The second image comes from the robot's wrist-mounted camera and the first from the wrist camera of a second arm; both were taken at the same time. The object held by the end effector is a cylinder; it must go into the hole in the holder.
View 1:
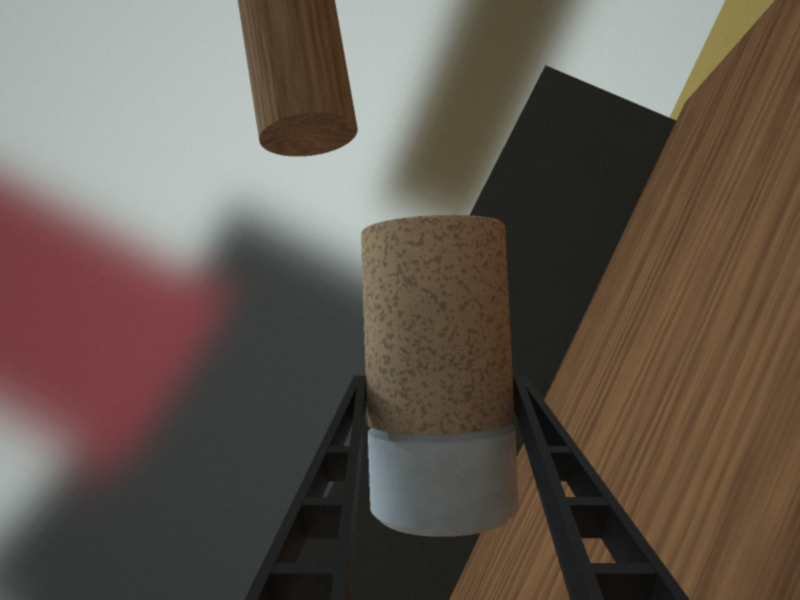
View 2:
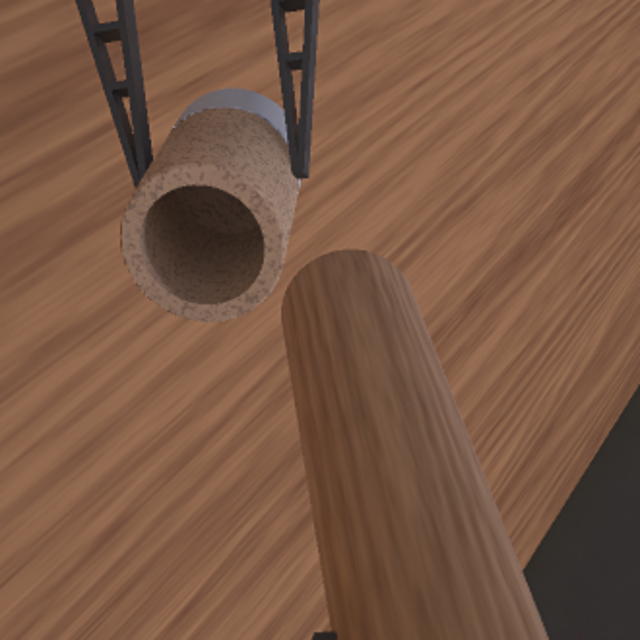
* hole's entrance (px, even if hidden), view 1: [432, 229]
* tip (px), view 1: [309, 136]
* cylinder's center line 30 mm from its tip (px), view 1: [288, 10]
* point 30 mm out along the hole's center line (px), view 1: [426, 85]
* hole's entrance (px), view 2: [202, 246]
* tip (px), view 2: [347, 312]
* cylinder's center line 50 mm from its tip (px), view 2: [397, 492]
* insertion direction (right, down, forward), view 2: [0.01, -0.54, 0.84]
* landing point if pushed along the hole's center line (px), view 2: [351, 260]
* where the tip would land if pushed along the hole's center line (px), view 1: [312, 239]
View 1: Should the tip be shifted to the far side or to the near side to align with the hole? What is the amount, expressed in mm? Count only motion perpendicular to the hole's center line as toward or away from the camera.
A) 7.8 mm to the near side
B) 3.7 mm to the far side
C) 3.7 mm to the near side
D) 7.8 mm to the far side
A
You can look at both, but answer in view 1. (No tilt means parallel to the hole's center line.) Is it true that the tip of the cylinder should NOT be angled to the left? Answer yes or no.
no
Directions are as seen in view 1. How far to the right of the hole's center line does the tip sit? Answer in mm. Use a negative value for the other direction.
-25.2
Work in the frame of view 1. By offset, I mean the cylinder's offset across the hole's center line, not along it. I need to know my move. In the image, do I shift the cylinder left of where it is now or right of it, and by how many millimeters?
Right of it, 25.2 mm
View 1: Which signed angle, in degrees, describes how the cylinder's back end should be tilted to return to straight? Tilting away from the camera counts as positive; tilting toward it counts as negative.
-4°
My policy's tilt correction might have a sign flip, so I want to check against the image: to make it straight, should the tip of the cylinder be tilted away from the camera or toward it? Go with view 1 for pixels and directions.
The tip should be tilted away from the camera.
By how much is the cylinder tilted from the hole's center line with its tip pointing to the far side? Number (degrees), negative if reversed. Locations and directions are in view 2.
-1
